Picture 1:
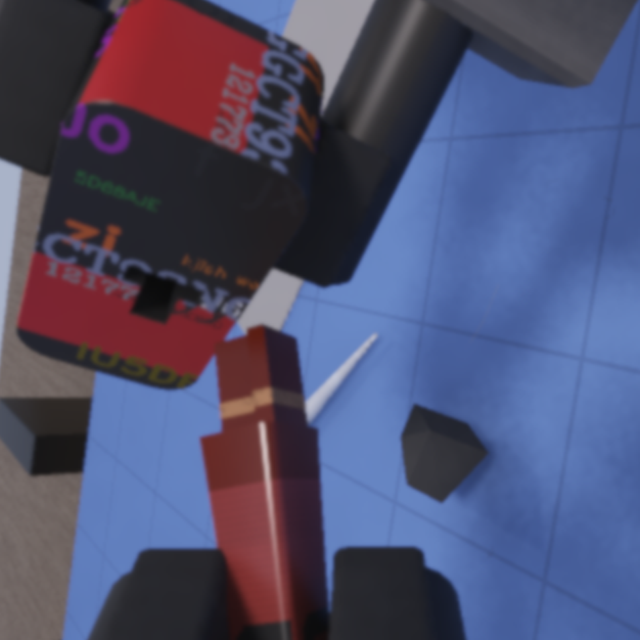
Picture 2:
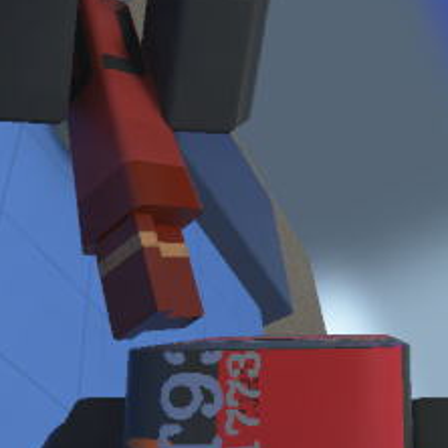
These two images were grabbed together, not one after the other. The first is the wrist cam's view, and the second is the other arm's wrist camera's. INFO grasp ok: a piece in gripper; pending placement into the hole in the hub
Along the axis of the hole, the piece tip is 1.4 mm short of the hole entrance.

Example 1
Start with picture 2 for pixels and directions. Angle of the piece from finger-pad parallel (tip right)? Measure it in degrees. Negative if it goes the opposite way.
+8

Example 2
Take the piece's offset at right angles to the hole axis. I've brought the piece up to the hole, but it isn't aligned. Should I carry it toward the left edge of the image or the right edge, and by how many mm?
The right edge, 9.0 mm

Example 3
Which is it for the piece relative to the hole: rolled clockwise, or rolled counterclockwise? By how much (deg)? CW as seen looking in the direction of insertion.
clockwise, 38°

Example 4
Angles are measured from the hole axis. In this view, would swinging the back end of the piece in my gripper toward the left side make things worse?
Yes

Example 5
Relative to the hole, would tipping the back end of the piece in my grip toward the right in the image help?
Yes

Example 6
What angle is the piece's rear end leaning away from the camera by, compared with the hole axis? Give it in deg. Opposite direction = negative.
+16

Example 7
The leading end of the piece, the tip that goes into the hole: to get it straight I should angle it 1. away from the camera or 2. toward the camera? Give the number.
1
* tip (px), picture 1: (251, 338)
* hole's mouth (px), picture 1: (157, 299)
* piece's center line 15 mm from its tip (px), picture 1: (268, 503)
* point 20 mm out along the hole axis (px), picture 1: (94, 513)
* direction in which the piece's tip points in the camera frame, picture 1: [-0.15, -0.94, 0.29]
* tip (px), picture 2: (166, 324)
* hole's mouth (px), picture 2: (271, 339)
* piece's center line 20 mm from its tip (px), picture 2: (118, 129)
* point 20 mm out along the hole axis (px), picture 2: (275, 117)
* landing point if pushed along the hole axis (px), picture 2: (165, 341)
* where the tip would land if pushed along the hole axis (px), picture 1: (253, 325)
